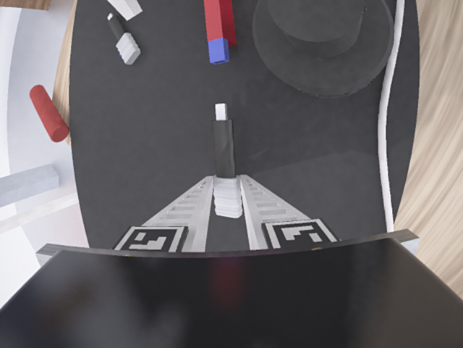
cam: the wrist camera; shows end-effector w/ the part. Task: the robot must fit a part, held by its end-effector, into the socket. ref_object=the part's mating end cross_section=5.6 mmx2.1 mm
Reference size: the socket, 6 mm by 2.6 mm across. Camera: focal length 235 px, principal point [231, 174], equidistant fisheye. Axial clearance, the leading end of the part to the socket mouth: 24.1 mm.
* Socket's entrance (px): [219, 61]
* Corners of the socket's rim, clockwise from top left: [214, 62], [223, 60], [225, 61], [216, 63]
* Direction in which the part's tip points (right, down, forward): [-0.07, -0.96, -0.26]
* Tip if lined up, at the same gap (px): [224, 104]
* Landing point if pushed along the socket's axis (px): [216, 60]
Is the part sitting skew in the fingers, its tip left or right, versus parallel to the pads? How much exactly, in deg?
Left, 1°
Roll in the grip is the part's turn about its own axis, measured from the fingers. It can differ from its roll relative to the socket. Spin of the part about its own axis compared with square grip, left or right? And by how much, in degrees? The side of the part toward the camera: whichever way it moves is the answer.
Hard to tell from this view: probably between 52° left and 7° left. A closer look or another angle would help.
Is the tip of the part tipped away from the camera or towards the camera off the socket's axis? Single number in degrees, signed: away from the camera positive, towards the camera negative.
-2
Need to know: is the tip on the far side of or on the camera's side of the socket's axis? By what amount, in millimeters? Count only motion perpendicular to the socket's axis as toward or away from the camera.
Hard to tell from this view: probably between 11.0 mm to the camera's side and 1.0 mm to the camera's side. A closer look or another angle would help.
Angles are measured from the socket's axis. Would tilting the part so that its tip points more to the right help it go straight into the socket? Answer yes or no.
no
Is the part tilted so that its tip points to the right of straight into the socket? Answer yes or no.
yes
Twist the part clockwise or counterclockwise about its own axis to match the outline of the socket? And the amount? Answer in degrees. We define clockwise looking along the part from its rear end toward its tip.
Unclear from this view: somewhere between 37° clockwise and 7° counterclockwise. A closer look or another angle would help.
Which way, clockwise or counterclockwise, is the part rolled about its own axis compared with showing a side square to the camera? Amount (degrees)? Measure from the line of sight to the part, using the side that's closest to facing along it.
Unclear from this view: somewhere between 14° counterclockwise and 59° counterclockwise. A closer look or another angle would help.
